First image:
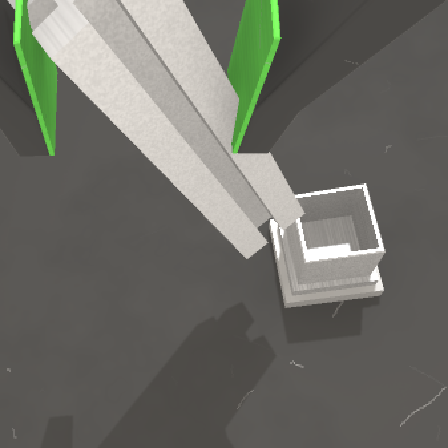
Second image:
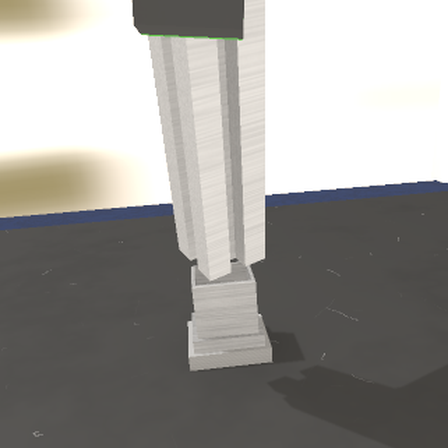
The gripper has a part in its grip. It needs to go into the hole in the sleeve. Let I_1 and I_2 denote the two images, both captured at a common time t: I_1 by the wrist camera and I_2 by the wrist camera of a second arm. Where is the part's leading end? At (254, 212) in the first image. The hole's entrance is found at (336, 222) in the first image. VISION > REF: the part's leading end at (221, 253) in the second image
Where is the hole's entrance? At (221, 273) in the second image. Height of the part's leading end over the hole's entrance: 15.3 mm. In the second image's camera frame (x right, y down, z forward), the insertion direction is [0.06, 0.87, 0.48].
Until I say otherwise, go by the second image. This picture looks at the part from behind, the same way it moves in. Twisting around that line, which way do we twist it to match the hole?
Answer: Clockwise.

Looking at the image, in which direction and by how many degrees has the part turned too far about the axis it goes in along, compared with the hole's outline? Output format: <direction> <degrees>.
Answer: counterclockwise 26
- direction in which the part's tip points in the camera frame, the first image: [0.48, 0.30, 0.82]

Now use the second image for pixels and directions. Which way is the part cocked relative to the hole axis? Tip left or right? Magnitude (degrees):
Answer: left, 1°

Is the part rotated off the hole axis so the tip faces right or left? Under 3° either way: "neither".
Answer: neither

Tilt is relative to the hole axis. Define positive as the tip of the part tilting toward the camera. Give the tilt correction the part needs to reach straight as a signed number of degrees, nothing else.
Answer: 18

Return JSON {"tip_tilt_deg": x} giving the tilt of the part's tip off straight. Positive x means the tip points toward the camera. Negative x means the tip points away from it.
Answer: {"tip_tilt_deg": -18}
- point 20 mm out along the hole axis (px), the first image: (347, 191)
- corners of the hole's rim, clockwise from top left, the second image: (194, 266), (245, 261), (251, 279), (195, 285)

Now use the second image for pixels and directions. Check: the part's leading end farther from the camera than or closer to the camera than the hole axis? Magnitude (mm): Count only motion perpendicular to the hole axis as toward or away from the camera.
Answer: closer, 24.8 mm

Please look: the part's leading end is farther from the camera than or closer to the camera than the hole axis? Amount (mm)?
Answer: closer, 24.8 mm

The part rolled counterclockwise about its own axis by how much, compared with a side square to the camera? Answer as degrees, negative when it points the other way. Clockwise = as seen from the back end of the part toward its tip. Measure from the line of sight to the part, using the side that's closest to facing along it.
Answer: +29
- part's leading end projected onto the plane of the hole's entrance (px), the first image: (253, 233)
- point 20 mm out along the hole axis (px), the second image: (216, 220)
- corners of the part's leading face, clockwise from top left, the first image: (208, 211), (262, 167), (305, 213), (247, 259)

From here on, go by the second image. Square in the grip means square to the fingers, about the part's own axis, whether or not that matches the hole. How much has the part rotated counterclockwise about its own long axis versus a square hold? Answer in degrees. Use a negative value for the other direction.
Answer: +32
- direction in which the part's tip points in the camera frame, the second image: [0.03, 0.69, 0.72]
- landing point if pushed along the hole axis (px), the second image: (225, 298)

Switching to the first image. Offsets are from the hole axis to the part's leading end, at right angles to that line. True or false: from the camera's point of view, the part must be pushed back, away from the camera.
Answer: True

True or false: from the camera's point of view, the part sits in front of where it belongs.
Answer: True
